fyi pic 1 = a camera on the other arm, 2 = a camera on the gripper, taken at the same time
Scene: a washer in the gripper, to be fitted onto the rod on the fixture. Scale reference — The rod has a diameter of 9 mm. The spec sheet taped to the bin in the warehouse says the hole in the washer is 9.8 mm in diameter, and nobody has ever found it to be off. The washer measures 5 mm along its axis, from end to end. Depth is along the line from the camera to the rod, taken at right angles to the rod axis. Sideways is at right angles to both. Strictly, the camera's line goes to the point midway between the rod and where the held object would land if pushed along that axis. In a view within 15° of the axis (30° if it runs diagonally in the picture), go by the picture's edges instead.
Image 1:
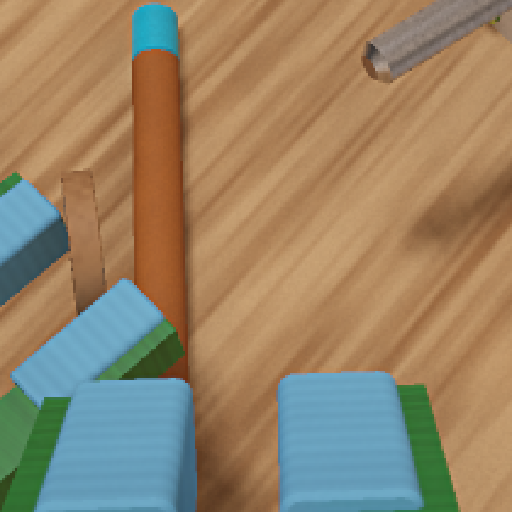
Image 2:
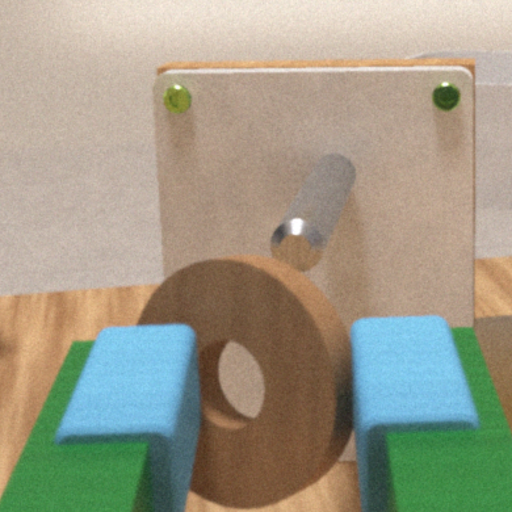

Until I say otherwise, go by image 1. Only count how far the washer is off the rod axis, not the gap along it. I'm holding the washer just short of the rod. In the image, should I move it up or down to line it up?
up

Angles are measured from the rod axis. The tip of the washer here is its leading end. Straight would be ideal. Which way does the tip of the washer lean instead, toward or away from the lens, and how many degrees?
Toward the lens, 6°

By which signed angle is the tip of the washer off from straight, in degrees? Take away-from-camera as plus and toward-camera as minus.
-6°

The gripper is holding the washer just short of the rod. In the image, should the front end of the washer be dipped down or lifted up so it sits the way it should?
up

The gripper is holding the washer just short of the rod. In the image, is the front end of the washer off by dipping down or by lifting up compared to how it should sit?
down

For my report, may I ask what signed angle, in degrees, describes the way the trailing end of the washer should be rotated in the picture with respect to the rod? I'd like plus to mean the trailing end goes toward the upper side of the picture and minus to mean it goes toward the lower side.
-25°

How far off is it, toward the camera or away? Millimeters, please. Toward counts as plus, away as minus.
+4.2 mm

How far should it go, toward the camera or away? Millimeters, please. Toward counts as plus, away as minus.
-4.2 mm
